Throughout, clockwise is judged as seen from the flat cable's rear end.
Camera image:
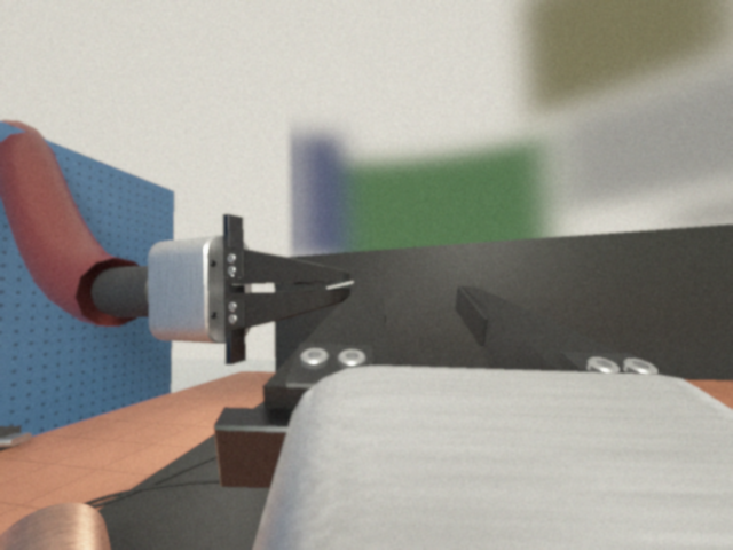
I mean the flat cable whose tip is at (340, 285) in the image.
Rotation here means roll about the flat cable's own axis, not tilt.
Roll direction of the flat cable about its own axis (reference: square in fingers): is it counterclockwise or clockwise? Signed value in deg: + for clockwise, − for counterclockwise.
12.1
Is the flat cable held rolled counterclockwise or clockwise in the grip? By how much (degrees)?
Clockwise, 12.1°
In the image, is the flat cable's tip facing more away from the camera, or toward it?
Toward
